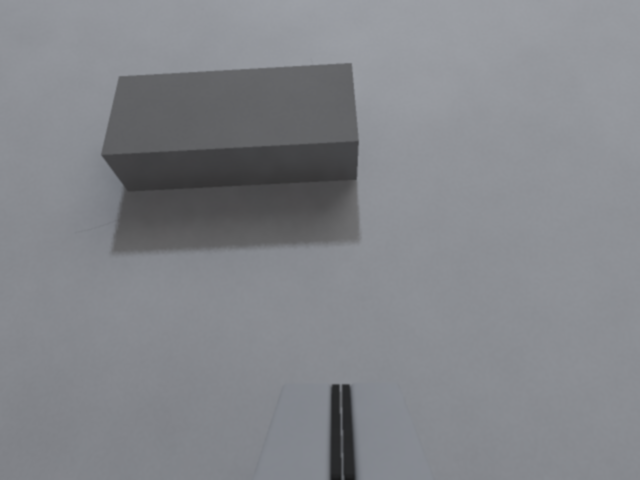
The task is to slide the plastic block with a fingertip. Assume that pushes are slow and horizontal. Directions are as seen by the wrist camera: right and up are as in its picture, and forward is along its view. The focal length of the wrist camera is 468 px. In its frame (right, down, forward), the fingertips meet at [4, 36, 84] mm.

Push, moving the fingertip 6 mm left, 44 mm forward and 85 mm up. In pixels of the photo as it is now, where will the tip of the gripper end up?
[310, 60]

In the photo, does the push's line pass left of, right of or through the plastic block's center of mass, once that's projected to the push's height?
Right of it

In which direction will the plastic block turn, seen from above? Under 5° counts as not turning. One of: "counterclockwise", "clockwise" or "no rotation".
counterclockwise
